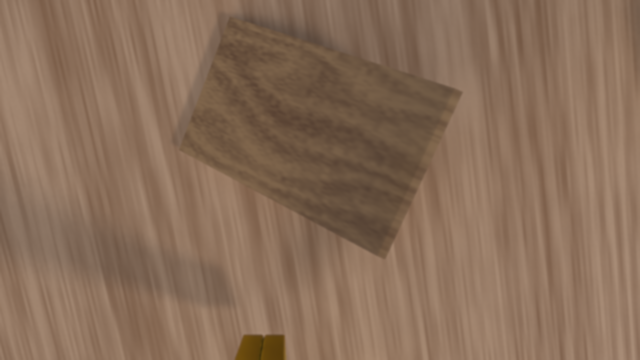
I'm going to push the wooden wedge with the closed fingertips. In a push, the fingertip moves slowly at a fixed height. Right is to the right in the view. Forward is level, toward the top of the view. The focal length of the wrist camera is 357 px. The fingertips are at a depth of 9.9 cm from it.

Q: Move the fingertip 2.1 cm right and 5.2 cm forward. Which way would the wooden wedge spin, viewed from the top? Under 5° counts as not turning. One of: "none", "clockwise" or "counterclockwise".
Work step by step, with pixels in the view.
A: The push goes from (265, 349) to (343, 164).
In the view, it goes mostly up.
The center of mass is at (329, 138).
The push's line passes right of the center of mass.
Pushing up, right of the center of mass, turns it counterclockwise.
Answer: counterclockwise

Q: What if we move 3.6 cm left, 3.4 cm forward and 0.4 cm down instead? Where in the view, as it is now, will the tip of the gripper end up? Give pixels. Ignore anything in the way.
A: (136, 227)
